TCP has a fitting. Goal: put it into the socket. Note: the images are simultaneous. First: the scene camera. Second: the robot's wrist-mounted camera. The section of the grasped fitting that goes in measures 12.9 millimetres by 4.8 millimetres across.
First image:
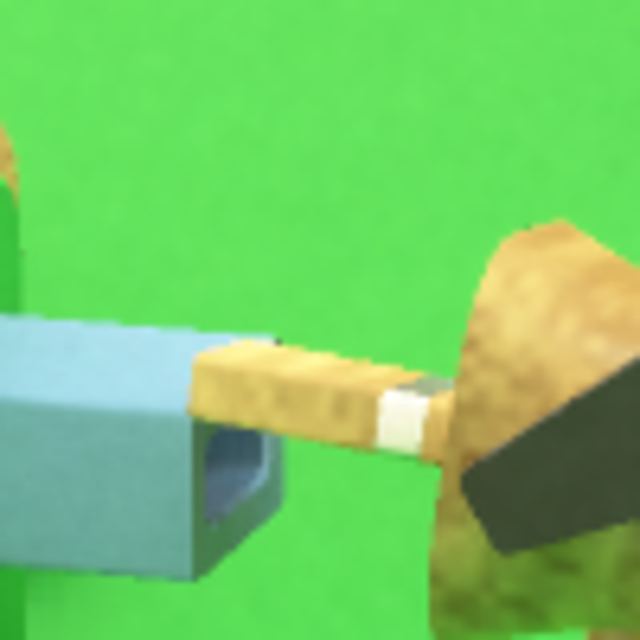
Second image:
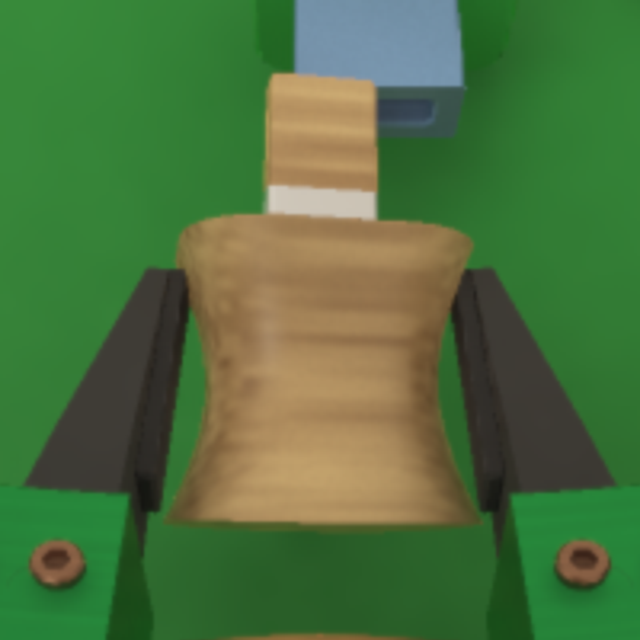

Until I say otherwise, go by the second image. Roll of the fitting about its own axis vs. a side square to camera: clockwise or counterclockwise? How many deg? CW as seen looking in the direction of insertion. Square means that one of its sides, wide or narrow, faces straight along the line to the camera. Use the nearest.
Clockwise, 10°
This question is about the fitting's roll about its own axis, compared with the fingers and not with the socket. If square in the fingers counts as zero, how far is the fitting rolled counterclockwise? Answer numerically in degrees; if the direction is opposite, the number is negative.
-10
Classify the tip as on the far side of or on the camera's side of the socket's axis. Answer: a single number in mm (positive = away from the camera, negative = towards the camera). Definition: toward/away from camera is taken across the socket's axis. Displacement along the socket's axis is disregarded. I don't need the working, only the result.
-9
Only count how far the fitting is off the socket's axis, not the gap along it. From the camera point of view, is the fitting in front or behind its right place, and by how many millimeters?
In front, 9 mm
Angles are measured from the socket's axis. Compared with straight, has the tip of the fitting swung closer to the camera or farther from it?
closer
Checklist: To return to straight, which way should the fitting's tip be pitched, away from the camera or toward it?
The tip should be pitched 6° away from the camera.
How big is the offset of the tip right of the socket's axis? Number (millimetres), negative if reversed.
-7
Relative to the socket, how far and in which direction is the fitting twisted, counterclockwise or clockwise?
It's twisted 10° clockwise.
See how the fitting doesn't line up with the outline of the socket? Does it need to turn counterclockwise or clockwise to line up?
counterclockwise
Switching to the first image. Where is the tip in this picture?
(215, 377)
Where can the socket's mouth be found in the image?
(238, 459)
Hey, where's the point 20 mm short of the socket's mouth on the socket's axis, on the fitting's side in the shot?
(497, 481)
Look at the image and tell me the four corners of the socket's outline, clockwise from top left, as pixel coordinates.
(207, 444), (268, 393), (269, 473), (208, 525)
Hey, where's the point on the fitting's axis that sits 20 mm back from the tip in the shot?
(476, 428)
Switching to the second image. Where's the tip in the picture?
(321, 84)
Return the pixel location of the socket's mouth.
(377, 113)
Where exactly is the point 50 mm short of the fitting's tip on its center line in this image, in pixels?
(317, 502)
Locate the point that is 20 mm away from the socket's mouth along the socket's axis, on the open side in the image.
(381, 256)
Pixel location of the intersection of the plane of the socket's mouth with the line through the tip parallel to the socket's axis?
(321, 79)
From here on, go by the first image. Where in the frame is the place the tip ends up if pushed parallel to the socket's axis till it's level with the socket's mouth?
(206, 376)
